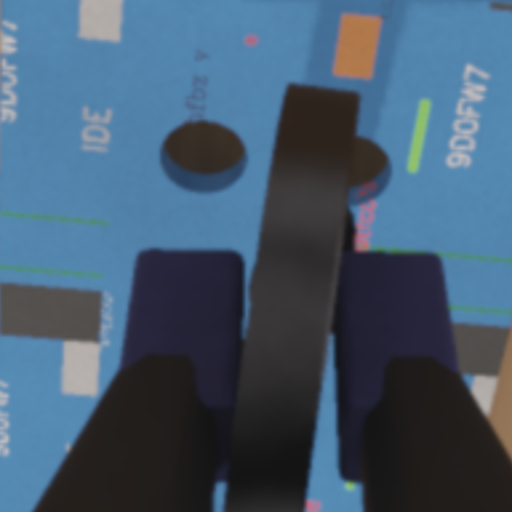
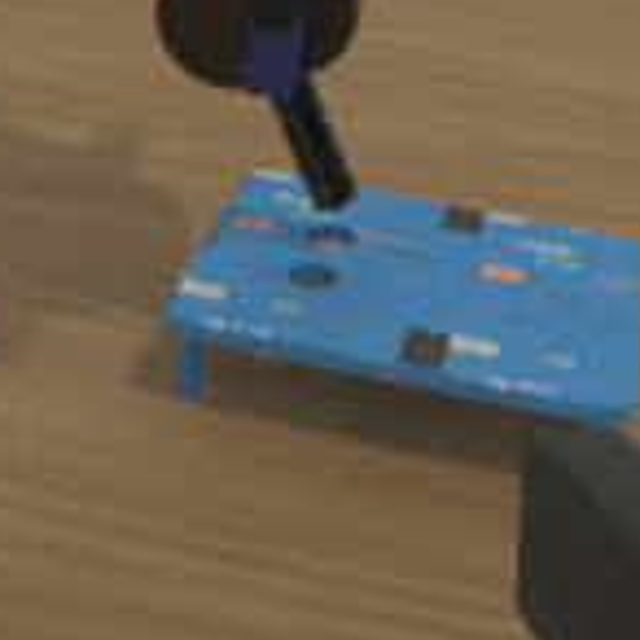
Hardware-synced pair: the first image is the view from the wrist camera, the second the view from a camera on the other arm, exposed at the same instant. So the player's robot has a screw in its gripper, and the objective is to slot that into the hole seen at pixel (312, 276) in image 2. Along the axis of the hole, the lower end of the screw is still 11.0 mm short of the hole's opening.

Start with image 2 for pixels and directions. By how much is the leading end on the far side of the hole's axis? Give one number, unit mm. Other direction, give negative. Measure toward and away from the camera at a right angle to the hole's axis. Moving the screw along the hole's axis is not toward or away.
13

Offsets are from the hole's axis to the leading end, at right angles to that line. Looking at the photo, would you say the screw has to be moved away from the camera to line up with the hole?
No

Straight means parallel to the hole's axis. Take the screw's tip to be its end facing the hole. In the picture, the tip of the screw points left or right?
right

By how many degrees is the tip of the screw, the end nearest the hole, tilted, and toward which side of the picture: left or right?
25° to the right
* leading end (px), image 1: [313, 228]
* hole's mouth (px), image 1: [203, 157]
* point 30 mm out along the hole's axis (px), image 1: [187, 322]
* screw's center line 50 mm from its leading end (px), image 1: [287, 352]
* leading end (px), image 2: [336, 200]
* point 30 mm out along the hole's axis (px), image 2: [326, 142]
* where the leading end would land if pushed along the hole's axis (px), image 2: [331, 246]
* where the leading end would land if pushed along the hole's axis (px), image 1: [312, 174]

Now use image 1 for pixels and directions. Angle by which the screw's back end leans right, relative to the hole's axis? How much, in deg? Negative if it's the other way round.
-4
